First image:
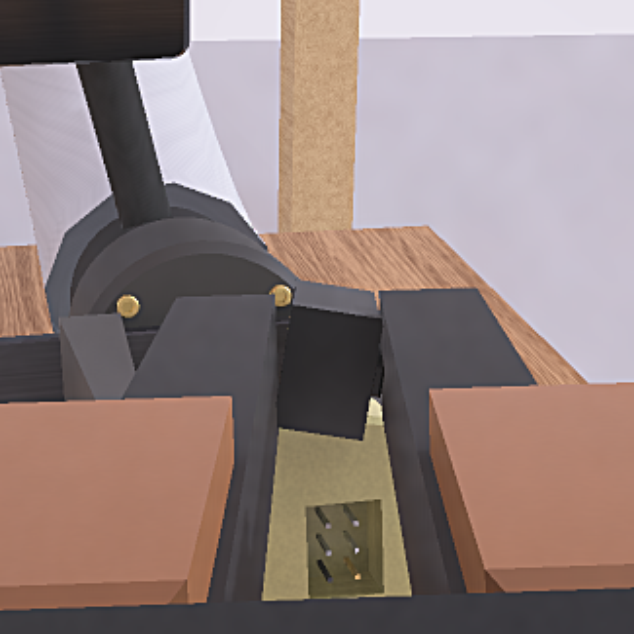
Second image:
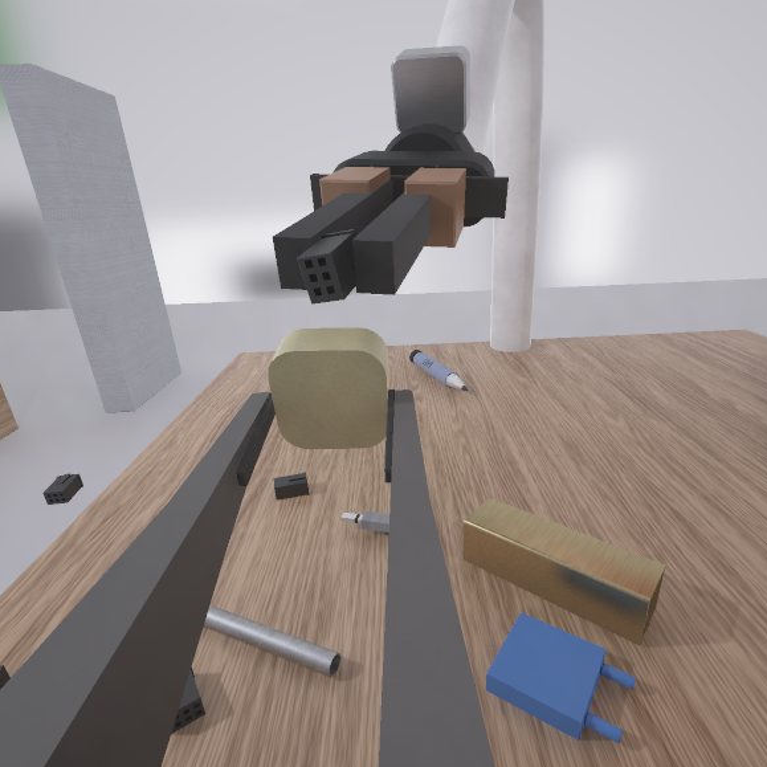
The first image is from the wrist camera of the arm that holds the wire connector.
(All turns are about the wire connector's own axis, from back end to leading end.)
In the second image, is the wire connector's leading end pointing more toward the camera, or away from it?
Toward
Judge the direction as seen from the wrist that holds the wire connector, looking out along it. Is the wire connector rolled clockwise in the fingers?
Yes
